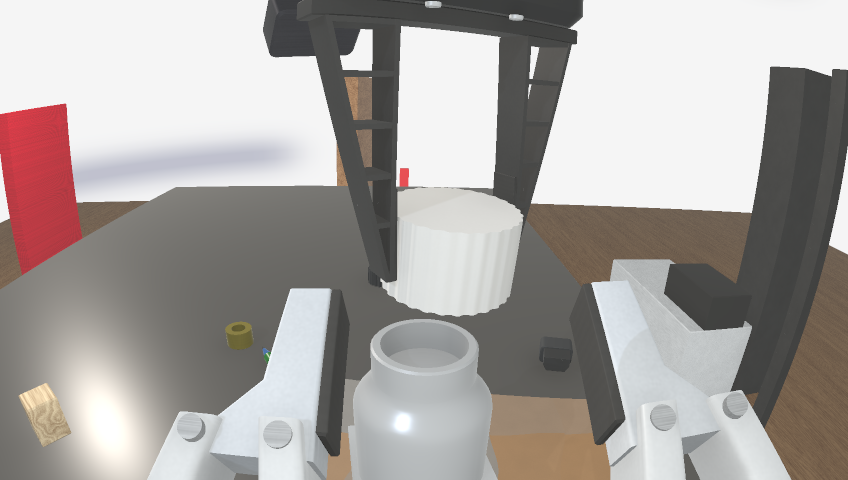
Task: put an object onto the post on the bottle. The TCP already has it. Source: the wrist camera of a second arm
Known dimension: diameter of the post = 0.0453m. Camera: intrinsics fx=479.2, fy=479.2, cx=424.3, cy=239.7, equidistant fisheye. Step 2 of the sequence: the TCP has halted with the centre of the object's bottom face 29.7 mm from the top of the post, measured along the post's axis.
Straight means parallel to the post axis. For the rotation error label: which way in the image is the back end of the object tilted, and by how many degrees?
Right, 3°

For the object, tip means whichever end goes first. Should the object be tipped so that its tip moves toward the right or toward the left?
Its tip should move toward the right.

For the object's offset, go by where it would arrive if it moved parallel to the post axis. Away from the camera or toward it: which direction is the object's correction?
Away from the camera.

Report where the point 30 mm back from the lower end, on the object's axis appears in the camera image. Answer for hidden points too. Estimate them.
[454, 208]

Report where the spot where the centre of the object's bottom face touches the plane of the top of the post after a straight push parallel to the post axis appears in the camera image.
[442, 347]

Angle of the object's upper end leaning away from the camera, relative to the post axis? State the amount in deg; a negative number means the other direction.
-4

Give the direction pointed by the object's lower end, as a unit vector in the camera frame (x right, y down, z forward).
[-0.08, 0.92, 0.38]

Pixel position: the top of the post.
[424, 343]

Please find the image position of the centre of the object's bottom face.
[445, 281]
